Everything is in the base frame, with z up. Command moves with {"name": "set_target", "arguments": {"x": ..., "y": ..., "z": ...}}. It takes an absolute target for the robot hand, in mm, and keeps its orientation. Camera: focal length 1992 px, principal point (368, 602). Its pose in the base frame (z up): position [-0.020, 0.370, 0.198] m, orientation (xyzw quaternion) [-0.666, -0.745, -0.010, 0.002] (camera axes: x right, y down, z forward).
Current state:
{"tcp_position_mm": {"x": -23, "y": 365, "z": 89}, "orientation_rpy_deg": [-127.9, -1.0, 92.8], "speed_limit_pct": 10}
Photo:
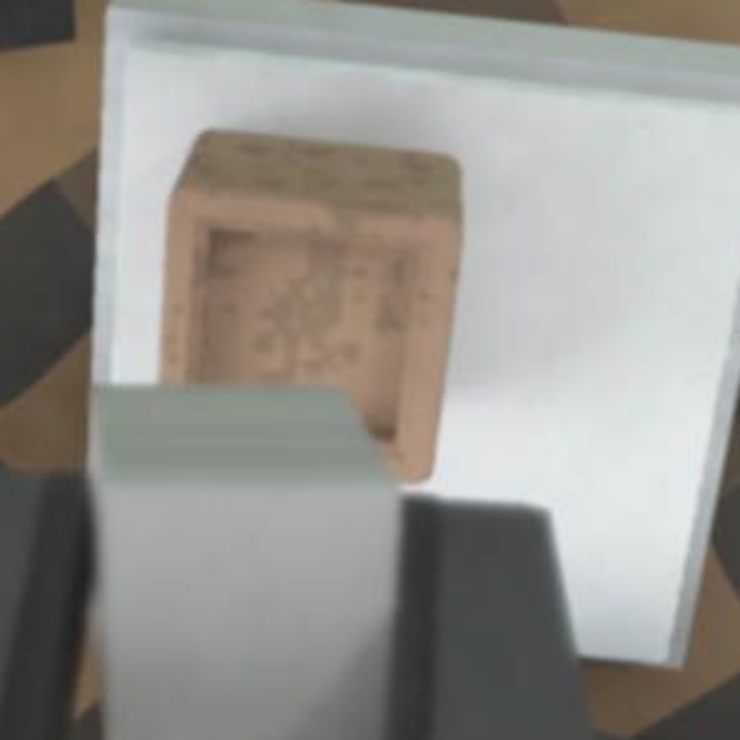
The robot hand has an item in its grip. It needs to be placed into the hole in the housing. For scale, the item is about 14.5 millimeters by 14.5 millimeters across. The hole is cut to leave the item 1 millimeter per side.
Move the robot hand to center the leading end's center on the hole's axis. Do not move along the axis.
{"name": "set_target", "arguments": {"x": -18, "y": 368, "z": 87}}
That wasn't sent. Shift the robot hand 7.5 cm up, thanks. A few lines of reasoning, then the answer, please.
Now at {"x": -23, "y": 365, "z": 89}
Move by {"x": 0, "y": 0, "z": 75}
x: -23 + 0 = -23
y: 365 + 0 = 365
z: 89 + 75 = 164
=> {"name": "set_target", "arguments": {"x": -23, "y": 365, "z": 164}}
